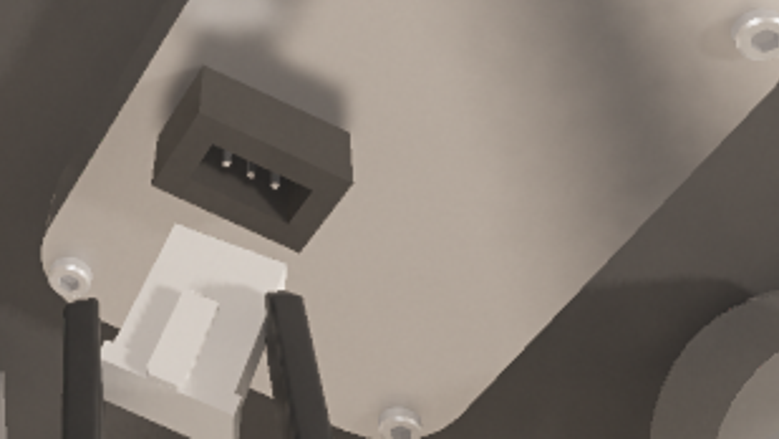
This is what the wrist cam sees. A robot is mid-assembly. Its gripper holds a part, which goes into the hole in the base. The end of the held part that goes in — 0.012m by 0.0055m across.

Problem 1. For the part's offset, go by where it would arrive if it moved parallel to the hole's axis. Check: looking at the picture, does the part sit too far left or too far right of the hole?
Too far left

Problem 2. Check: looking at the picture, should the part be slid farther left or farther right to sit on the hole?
Farther right

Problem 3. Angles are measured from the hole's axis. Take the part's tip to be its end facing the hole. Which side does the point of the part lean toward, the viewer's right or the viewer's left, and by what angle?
The viewer's right, 18°

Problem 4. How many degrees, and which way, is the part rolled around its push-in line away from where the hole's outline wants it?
25° counterclockwise.

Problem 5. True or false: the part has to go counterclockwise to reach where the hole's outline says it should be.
False.

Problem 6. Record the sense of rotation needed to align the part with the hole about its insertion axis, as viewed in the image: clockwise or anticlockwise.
clockwise

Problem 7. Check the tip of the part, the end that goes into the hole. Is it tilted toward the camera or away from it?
Toward the camera

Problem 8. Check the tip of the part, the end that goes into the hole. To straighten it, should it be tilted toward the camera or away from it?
Away from it

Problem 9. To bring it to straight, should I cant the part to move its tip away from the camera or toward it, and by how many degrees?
Tip away from the camera, 4°

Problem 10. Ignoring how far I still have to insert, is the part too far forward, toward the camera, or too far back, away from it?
It's too far back.

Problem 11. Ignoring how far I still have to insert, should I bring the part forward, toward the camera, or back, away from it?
I should bring it forward.

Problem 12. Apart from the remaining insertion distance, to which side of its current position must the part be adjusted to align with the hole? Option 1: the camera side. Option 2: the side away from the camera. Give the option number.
1
